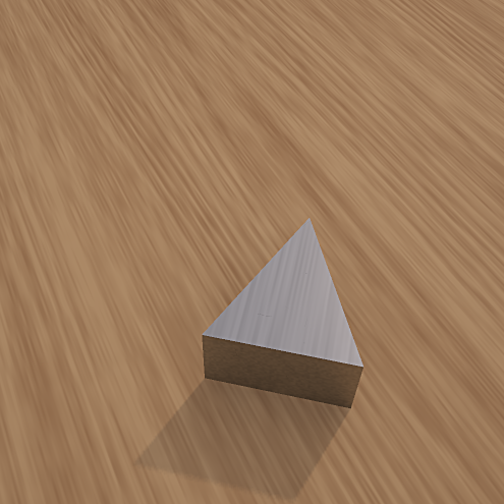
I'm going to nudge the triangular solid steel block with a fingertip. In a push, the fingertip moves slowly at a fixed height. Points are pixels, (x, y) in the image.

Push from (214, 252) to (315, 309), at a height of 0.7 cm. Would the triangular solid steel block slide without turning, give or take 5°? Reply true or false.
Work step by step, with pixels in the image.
In the image, it goes mostly right.
The center of mass is at (288, 324). Projected to the push's height, it's at (288, 330).
The push's line passes above the center of mass.
Pushing right, above the center of mass, turns it clockwise.
Answer: false
